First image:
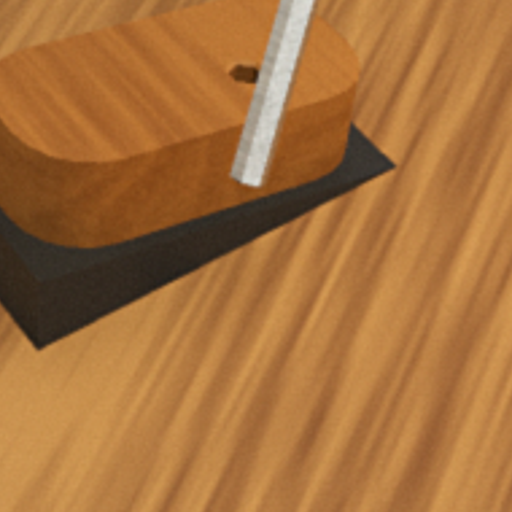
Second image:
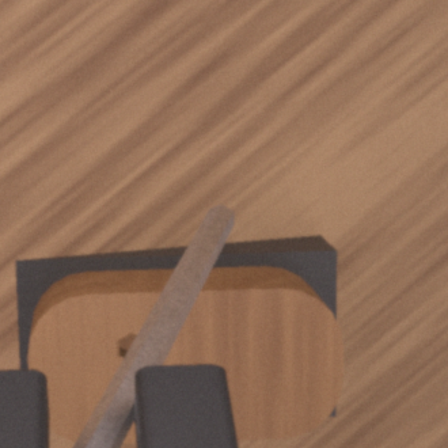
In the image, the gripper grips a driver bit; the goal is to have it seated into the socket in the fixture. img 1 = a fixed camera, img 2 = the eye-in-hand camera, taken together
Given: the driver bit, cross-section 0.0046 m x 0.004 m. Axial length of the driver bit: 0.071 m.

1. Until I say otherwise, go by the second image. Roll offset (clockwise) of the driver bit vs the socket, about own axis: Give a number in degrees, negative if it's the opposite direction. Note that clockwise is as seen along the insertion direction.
0
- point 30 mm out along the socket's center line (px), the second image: (143, 424)
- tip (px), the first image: (247, 182)
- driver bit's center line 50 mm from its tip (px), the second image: (121, 401)
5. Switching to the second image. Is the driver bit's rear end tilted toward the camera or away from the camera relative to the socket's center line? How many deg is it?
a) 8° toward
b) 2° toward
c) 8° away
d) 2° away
c
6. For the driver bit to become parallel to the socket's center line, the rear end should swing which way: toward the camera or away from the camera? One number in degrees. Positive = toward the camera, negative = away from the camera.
8
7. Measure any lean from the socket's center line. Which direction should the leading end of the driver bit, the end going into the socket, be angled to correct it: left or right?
left
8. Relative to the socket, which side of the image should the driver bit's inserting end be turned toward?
Left
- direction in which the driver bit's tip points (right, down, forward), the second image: [0.36, -0.38, 0.85]
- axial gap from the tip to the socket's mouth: 2.4 mm
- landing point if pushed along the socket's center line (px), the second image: (220, 212)
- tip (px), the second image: (222, 215)
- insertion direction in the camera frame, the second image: [0.01, -0.15, 0.99]
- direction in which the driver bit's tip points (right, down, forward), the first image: [-0.30, 0.91, 0.28]
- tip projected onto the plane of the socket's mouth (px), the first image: (245, 197)
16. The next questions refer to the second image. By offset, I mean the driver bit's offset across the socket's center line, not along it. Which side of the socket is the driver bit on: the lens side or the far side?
the lens side
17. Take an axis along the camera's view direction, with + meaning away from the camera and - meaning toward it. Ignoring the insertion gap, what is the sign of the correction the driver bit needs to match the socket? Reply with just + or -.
+
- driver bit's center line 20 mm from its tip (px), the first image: (292, 27)
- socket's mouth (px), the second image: (132, 349)
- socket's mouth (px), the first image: (246, 71)
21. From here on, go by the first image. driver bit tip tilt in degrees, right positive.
-8
